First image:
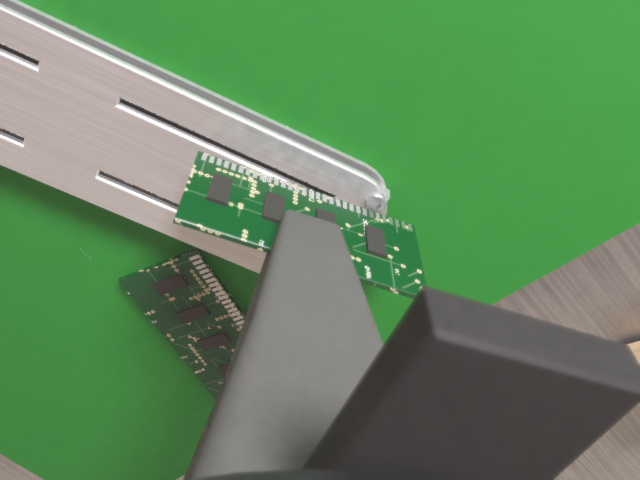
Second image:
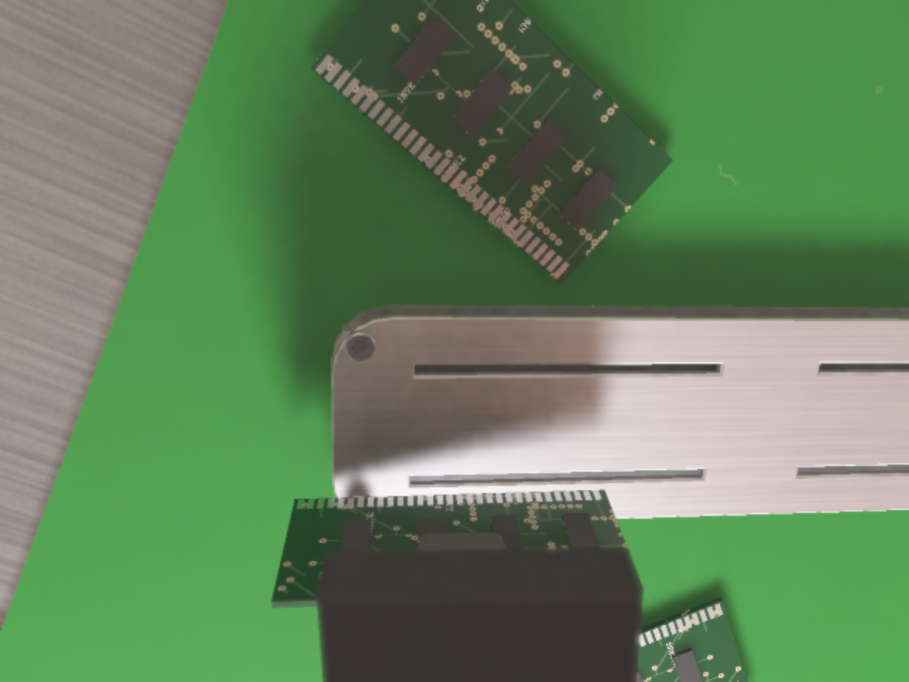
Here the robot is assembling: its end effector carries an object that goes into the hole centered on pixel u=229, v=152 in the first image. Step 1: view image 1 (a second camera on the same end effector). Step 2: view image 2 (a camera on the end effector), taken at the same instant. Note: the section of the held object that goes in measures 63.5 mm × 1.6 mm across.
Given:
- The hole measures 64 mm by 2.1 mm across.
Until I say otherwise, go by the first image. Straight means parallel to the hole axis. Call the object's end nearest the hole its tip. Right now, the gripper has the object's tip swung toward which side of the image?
Left
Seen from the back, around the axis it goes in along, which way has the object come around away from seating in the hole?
Counterclockwise
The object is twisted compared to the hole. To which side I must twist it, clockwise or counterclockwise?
Clockwise
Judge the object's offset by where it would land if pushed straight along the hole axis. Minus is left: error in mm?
24 mm
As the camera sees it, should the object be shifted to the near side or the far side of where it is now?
the near side
